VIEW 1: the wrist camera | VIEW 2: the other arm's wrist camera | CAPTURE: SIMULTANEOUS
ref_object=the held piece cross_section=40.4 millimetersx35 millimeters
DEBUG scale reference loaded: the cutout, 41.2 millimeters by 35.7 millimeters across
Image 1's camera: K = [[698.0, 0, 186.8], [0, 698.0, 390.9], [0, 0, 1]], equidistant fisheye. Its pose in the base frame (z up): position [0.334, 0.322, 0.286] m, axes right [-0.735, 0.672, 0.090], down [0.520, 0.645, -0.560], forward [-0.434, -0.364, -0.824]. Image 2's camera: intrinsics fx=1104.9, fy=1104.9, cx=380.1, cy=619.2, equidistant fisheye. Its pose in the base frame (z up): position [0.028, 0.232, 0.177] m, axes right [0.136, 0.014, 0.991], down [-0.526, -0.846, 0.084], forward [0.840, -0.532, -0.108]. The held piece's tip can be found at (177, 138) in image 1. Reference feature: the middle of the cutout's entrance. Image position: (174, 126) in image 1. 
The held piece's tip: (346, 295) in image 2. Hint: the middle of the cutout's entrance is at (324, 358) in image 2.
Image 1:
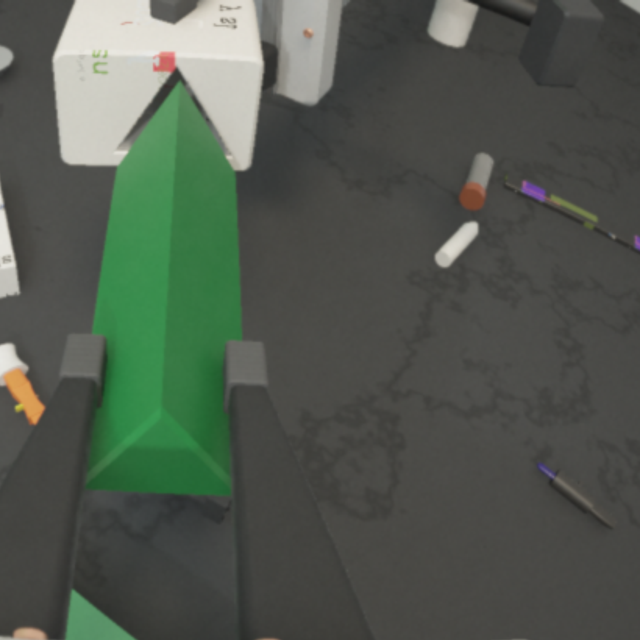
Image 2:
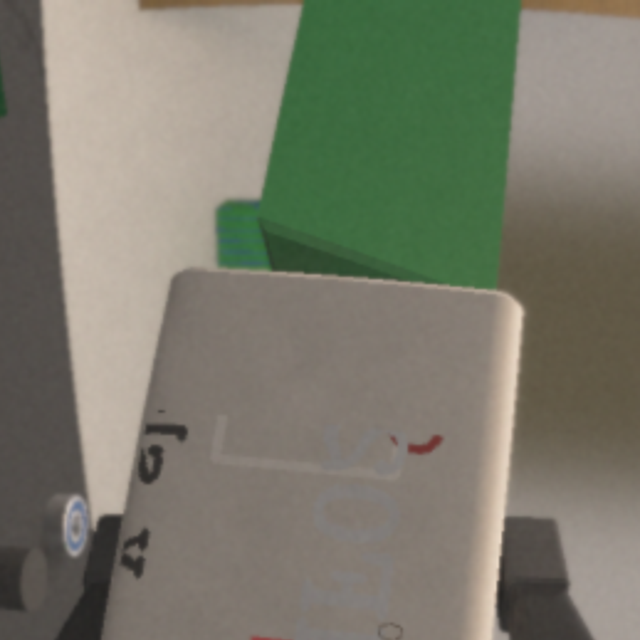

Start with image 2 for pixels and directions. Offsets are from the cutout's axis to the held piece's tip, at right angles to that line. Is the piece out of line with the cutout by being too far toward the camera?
Yes
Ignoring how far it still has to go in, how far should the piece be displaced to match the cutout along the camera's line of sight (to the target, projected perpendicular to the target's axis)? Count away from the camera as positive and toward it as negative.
+1.6 mm
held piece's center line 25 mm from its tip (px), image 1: (174, 183)
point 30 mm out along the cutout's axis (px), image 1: (171, 177)
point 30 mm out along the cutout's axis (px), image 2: (350, 198)
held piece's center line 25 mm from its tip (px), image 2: (366, 166)
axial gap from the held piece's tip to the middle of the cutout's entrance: 10.8 mm
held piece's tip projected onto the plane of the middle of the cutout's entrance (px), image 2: (337, 356)
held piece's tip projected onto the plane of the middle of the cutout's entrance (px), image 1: (178, 121)
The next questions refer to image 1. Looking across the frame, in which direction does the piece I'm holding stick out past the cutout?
To the right.
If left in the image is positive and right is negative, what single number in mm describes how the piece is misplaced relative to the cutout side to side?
-1.2 mm
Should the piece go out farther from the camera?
Yes
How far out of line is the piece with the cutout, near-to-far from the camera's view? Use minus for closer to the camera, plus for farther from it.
-2.1 mm
